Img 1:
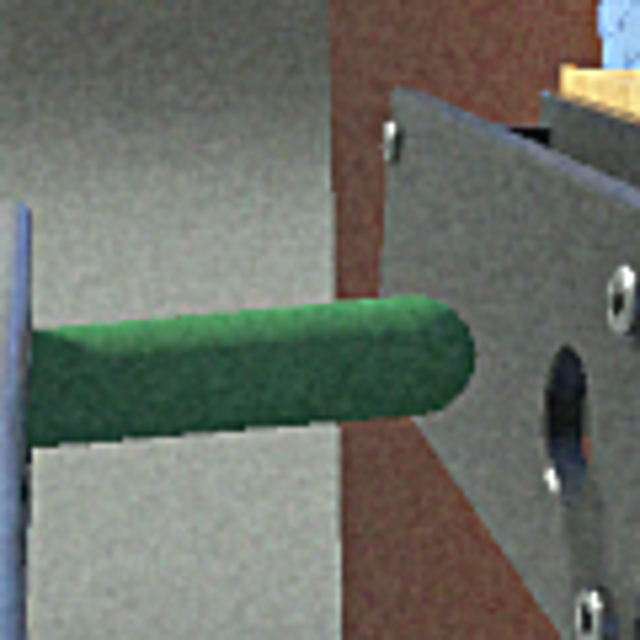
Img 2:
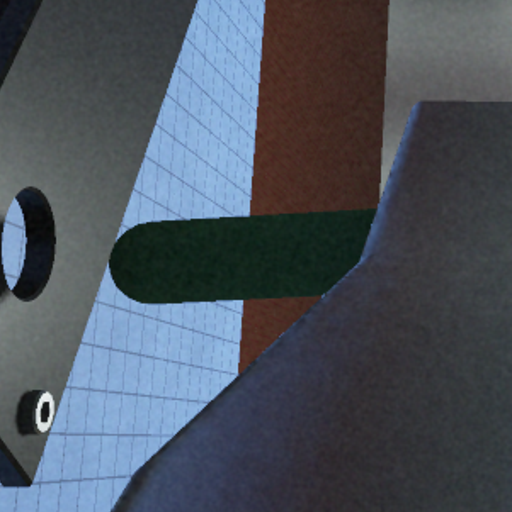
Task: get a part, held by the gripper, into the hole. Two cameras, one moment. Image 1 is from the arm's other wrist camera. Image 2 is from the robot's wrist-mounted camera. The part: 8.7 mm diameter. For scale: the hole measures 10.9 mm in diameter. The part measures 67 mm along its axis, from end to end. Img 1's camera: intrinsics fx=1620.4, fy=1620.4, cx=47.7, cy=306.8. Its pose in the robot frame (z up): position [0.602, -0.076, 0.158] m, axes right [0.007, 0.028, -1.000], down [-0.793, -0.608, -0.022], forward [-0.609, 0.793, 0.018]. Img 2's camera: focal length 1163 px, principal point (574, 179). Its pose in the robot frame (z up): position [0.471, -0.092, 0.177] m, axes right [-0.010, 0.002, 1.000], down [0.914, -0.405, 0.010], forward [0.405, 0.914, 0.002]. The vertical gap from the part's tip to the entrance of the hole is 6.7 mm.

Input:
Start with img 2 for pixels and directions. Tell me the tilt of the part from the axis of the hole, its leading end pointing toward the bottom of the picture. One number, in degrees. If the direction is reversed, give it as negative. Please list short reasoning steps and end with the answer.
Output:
Leading end at (114, 264)
20 mm back along its center line: (301, 254)
If it were straight, that would be at (306, 266)
The difference has a component of 12.1 px toward the top of the picture
At about 9.67 px/mm, that's 12.1 / 9.67 = 1.3 mm
Its rear end leans asin(1.3 / 20) = 4° that way, so its leading end points toward the bottom of the picture
Final answer: 4
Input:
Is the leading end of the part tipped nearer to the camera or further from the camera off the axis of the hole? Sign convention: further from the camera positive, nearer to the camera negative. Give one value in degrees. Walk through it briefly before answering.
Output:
If it were straight, the part would be seen about 69° from end-on
It's seen about 63° from end-on
Its rear end leans 69 - 63 = 6° nearer to the camera, so its leading end points further from the camera
Final answer: 6
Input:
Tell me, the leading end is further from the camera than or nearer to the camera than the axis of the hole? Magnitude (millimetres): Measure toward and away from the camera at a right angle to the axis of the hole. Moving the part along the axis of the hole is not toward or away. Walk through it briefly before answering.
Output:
Img 2: leading end at (114, 264), hole at (30, 244)
Img 1: leading end at (473, 350), hole at (565, 424)
Let g be the gap along the axis, d the offset away from img 2's camera, and s the offset downward in img 2
s ≈ 2.0 mm
In img 2 it looks 8.0 mm out along the axis: 0.91 g + 0.42 d = 8.0
In img 1 it looks -5.2 mm across the axis (down is positive): -0.93 d - 0.36 s = -5.2
Solving: g = 6.6 mm, d = 4.8 mm
Final answer: further, 4.8 mm
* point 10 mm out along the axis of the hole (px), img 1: (425, 421)
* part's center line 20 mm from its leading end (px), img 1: (194, 374)
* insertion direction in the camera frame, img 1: [1.00, 0.02, -0.02]
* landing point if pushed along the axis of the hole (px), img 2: (50, 264)
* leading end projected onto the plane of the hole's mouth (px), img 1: (566, 352)
